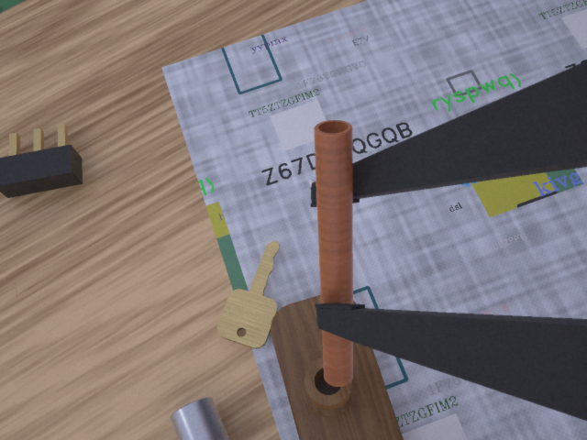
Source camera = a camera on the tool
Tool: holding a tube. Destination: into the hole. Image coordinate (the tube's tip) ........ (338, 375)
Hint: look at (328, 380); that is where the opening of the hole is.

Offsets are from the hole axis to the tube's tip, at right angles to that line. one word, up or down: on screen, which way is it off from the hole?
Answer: down
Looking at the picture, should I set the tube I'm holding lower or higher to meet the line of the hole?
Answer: higher
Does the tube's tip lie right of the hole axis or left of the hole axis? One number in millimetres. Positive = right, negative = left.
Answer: 3.6
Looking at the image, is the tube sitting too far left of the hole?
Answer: No
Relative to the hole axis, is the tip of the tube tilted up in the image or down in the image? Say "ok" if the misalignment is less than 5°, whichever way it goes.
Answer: down
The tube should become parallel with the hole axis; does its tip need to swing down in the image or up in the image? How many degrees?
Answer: up, 34.3°
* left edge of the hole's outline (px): (314, 380)
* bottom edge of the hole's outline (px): (328, 395)
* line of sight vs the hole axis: 7.8°
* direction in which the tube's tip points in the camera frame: [0.06, 0.84, 0.54]
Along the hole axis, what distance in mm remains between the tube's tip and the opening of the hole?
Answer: Hard to tell when looking along the axis: roughly 2 to 26 mm. A look from the side would help.
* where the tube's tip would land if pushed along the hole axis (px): (338, 384)
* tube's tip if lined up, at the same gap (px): (327, 371)
